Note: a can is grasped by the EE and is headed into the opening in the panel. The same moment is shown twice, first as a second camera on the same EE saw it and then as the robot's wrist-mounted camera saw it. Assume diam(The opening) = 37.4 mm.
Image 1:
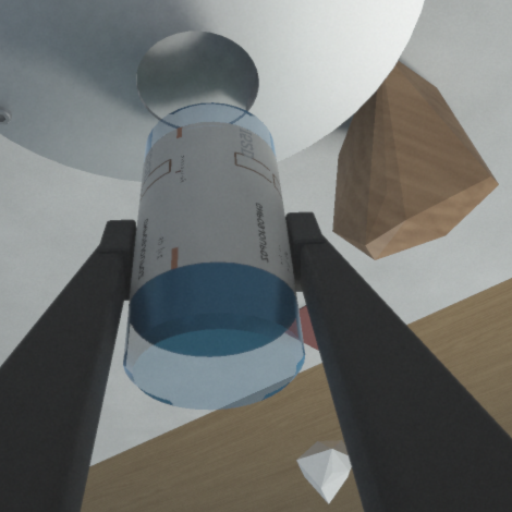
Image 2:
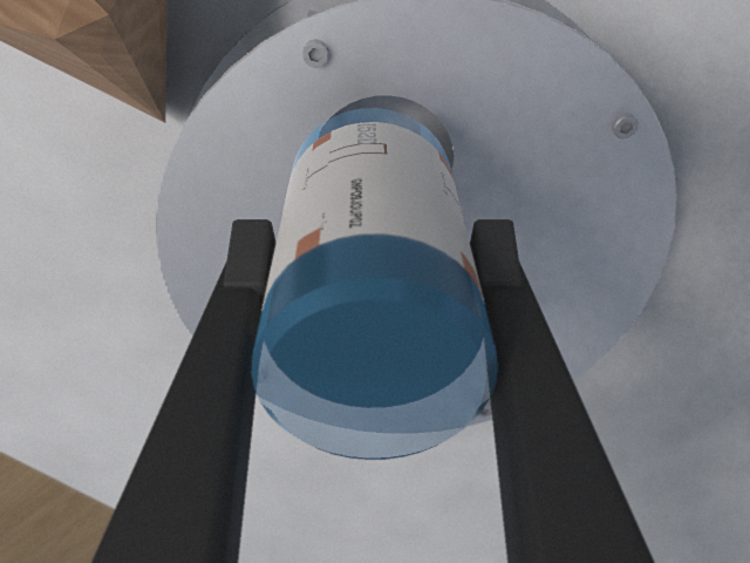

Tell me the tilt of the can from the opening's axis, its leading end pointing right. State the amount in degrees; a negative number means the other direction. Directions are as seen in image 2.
1
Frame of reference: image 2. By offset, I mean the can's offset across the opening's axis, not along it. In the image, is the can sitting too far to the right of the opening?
No
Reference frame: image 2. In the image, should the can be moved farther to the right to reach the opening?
Yes
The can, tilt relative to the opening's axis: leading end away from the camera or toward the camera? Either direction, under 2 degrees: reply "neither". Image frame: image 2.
neither
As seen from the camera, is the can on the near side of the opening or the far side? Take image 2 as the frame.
near
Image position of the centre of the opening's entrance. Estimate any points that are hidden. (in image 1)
[197, 85]
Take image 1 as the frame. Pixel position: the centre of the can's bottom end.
[210, 149]
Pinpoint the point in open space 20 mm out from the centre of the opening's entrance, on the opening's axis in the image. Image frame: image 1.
[196, 126]
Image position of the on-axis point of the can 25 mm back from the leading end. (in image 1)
[211, 216]
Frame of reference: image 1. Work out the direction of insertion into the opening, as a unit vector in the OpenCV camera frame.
[-0.03, -0.64, 0.77]
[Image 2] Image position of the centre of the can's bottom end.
[371, 181]
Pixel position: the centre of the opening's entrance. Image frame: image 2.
[382, 165]
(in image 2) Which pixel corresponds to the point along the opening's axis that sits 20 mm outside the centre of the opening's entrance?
[386, 202]
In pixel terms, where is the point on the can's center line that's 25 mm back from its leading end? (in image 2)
[372, 239]
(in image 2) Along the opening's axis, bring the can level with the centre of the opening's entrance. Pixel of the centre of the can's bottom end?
[368, 141]
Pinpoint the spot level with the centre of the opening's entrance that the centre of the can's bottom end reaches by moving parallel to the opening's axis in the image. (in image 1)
[210, 102]
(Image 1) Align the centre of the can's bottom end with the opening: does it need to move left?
Yes
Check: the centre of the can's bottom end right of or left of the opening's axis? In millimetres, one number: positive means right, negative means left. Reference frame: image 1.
4
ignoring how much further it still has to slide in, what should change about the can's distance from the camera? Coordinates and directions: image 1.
make it closer
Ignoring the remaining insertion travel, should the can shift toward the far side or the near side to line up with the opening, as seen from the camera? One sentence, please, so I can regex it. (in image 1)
It should shift toward the near side.
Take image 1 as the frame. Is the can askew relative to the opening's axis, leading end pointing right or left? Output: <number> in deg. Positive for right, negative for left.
-1
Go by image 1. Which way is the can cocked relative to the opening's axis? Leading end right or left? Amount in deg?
1 degree left
